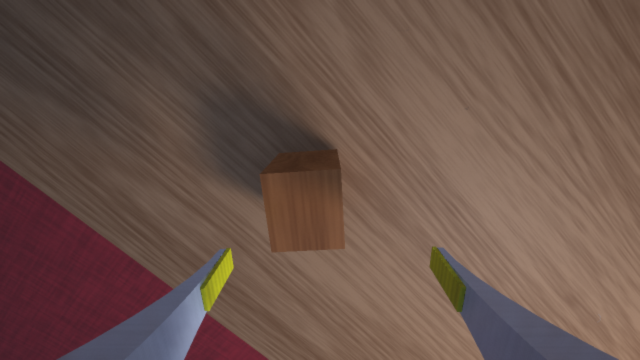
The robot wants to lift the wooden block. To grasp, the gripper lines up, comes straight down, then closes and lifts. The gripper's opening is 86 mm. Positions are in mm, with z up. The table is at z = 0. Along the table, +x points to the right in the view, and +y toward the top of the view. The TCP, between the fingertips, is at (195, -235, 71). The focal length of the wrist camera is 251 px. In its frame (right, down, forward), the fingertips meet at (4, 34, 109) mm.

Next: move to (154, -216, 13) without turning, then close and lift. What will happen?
A finger hits the wooden block on the way in.

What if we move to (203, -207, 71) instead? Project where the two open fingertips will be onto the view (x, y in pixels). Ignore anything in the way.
(245, 199) and (460, 196)

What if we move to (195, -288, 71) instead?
(243, 348) and (416, 349)

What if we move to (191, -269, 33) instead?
(254, 268) and (393, 268)

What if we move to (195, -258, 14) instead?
(266, 236) and (392, 235)
